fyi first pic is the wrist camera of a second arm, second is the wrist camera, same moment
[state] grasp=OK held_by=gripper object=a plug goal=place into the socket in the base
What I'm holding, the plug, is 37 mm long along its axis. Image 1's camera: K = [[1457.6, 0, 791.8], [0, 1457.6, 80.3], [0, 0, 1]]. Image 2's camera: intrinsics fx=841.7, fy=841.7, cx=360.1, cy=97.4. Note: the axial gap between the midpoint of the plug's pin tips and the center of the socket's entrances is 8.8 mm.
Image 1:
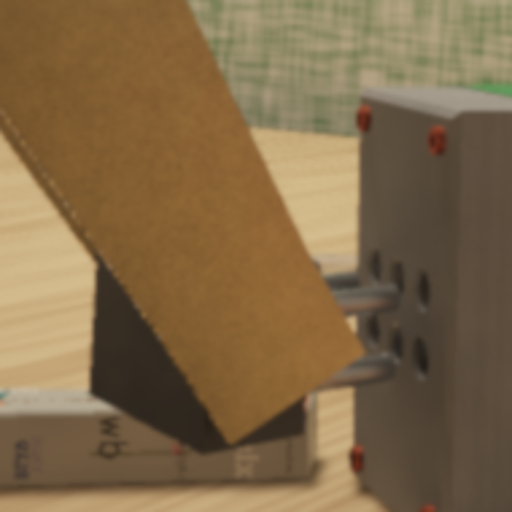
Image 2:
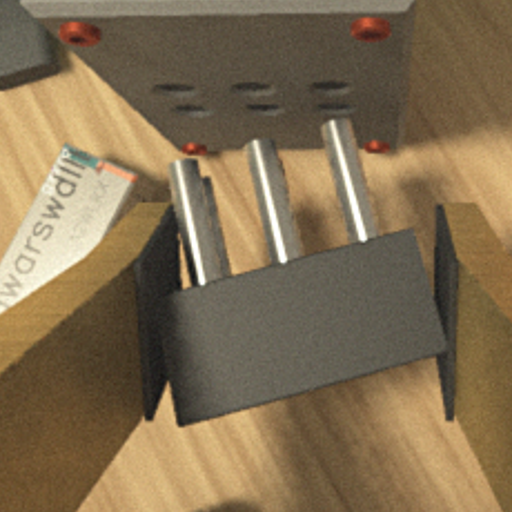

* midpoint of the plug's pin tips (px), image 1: (349, 317)
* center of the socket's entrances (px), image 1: (396, 310)
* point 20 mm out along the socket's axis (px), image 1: (283, 321)
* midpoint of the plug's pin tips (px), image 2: (263, 153)
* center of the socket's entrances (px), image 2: (257, 100)
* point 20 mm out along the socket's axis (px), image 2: (254, 223)
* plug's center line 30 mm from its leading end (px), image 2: (308, 342)
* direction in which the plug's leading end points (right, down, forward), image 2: [-0.26, -0.92, 0.31]
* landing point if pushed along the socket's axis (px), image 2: (265, 100)
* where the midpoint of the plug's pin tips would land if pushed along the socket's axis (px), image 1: (398, 312)
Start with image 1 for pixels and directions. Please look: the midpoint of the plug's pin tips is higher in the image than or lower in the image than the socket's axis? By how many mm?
lower, 0.5 mm
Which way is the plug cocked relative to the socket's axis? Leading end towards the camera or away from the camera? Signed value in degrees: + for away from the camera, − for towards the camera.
15
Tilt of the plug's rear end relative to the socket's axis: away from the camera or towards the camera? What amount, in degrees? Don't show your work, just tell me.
towards, 15 degrees
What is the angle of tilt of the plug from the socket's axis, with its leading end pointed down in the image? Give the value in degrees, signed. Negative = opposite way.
-2
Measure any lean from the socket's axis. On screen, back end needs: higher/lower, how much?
Higher, 2°
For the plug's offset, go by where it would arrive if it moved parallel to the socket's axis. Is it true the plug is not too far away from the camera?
Yes
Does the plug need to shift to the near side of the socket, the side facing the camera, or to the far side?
far
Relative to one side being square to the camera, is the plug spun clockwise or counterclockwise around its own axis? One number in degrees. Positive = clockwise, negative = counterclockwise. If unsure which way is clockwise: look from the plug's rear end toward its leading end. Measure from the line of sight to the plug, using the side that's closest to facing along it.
17
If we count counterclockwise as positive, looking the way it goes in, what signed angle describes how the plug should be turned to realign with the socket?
2°
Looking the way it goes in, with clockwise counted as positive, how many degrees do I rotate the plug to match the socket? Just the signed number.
-2
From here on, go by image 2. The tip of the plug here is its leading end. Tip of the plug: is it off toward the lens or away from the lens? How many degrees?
Away from the lens, 4°
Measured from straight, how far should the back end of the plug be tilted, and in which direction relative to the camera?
4°, away from the camera
